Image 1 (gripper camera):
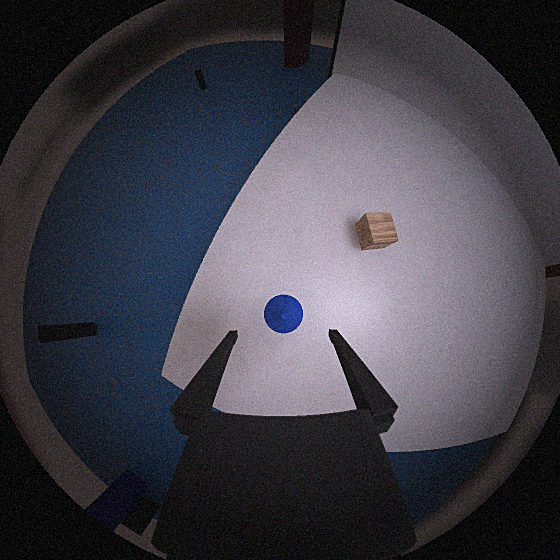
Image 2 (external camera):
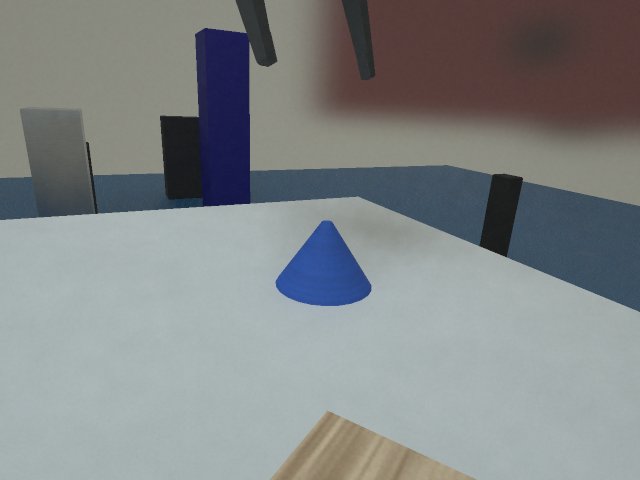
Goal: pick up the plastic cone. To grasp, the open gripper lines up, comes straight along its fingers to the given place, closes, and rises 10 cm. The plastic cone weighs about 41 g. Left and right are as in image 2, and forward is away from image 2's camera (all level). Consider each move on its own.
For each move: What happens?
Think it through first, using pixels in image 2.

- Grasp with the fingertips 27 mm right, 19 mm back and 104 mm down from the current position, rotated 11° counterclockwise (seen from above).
Open fingertips: (332, 287) and (383, 243)
Their height above the table: 21 mm
Way in: clear.
Between the pads: nothing. They close 4 mm to the side of it.
Answer: The fingers miss it, and close on air.

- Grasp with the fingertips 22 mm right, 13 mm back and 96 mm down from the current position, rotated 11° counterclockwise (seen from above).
Open fingertips: (324, 267) and (377, 228)
Their height above the table: 29 mm
Way in: clear.
Between the pads: nothing. They close 3 mm to the side of it.
Answer: The fingers miss it, and close on air.
